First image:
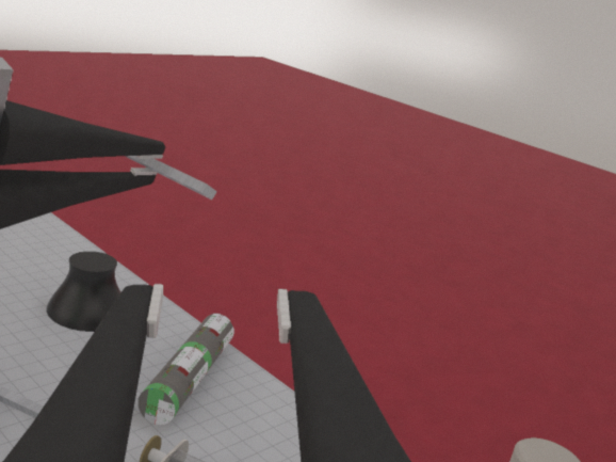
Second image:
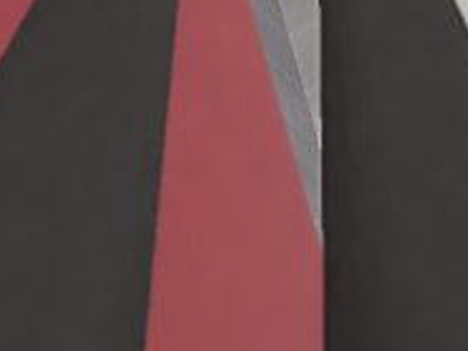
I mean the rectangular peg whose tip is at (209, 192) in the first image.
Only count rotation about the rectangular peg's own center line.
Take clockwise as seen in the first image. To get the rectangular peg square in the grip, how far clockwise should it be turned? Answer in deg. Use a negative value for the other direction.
-30

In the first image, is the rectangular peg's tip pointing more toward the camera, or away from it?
Toward
